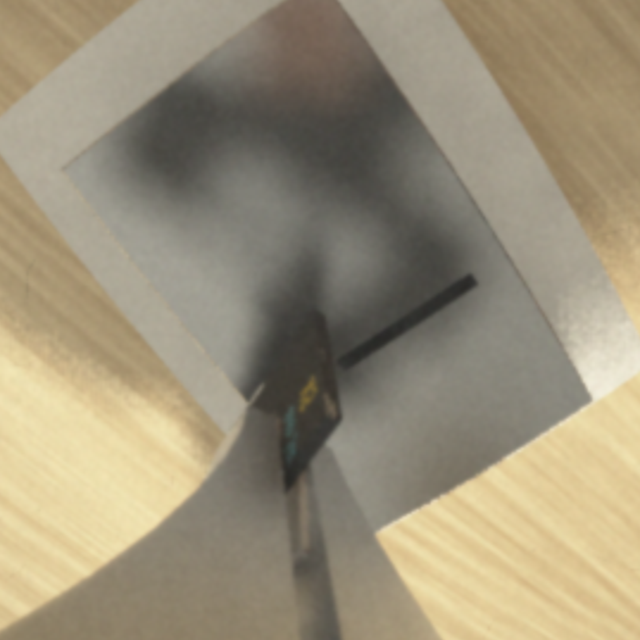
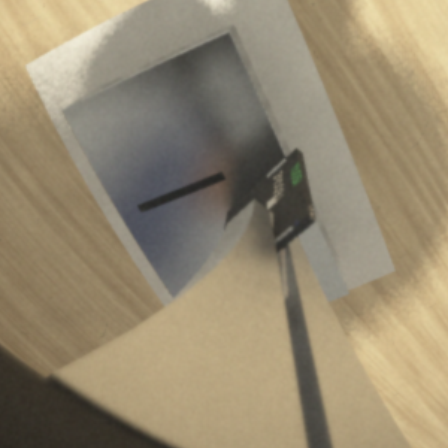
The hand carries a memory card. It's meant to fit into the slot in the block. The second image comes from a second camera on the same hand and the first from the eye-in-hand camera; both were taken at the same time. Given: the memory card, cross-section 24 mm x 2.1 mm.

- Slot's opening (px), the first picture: (407,323)
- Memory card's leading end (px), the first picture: (276,374)
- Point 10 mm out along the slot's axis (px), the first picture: (416,350)
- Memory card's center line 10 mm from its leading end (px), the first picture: (275,405)
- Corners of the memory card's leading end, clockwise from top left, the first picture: (313,307), (325,314), (241,435), (230,429)
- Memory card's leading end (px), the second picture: (263,183)
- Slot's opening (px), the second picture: (180,193)
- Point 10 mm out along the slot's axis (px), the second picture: (173,211)
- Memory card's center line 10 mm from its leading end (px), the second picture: (263,202)
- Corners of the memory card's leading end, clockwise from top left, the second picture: (227,211), (296,147), (302,152), (233,216)
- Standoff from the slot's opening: 2 mm
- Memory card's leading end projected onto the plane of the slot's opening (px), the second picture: (263,180)
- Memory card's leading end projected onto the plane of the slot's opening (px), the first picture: (276,369)
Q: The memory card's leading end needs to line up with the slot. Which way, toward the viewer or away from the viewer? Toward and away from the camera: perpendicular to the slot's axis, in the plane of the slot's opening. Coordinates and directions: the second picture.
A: Away
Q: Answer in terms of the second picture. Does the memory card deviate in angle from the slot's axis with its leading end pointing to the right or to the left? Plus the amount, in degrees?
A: Right, 2°
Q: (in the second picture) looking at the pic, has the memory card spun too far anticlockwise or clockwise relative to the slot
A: anticlockwise
